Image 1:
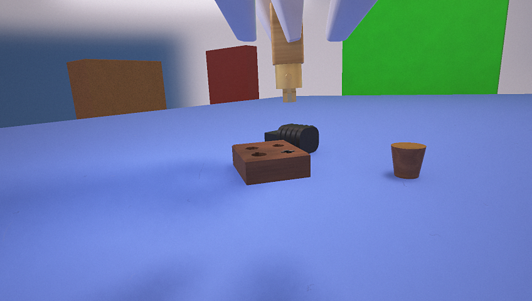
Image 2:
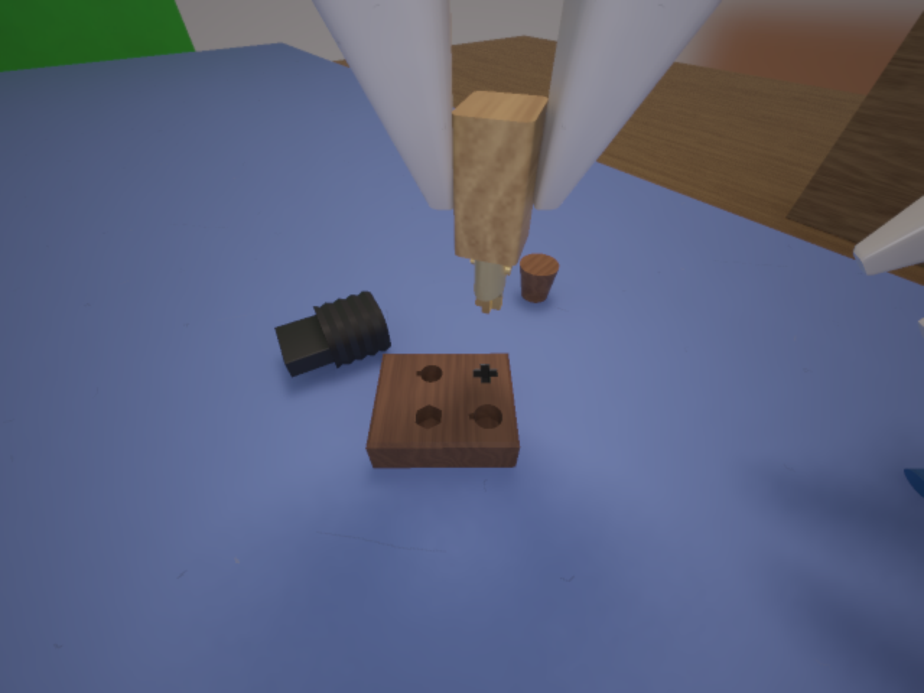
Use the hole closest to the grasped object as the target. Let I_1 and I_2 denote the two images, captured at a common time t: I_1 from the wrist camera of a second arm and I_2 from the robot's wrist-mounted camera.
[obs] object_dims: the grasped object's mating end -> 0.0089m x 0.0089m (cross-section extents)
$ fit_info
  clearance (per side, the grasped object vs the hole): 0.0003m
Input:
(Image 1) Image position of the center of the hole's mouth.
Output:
(287, 151)
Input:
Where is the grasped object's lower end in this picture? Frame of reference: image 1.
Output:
(289, 102)
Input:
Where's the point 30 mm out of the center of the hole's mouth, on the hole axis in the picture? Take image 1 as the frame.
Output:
(286, 108)
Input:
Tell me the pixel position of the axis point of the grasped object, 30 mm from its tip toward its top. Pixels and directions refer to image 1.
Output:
(287, 56)
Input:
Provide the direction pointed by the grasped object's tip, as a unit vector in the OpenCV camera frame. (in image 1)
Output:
[0.06, 0.97, 0.22]
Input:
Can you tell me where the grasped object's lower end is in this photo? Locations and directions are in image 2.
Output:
(488, 305)
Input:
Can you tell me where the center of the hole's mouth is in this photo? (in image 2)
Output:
(485, 373)
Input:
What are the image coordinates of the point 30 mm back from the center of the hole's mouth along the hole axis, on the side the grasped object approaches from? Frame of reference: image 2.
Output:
(489, 318)
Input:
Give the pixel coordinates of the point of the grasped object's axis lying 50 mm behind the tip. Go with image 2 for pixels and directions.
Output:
(498, 154)
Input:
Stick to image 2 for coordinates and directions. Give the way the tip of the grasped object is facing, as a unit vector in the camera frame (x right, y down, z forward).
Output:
[0.00, 0.67, 0.74]
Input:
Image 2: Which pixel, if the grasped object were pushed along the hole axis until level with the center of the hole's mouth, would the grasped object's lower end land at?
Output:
(484, 368)
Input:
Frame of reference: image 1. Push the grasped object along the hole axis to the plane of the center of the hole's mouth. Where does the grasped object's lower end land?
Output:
(290, 151)
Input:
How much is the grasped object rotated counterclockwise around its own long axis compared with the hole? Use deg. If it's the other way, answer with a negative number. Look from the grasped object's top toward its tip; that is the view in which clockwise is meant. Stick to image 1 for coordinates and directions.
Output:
-19
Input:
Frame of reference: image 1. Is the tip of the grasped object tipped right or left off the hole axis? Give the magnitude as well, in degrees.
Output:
right, 1°
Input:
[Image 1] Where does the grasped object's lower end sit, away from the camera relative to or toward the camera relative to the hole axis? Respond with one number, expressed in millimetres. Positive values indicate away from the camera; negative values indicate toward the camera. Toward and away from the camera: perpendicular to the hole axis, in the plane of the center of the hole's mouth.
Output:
1.0
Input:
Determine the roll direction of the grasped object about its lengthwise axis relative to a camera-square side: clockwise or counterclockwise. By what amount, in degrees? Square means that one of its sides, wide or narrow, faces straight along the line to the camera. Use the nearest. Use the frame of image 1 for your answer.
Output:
Unclear from this view: somewhere between 21° clockwise and 15° counterclockwise. I'd look again from closer, or from another side.
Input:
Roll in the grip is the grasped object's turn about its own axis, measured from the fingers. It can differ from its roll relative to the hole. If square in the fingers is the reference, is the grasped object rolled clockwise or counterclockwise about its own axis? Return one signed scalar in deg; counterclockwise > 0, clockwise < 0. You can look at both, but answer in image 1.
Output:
-18
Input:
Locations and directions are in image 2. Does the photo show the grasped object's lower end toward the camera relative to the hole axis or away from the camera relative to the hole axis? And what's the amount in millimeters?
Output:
away, 2.3 mm
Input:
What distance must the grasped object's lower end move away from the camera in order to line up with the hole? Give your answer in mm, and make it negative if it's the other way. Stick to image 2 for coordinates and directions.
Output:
-2.3
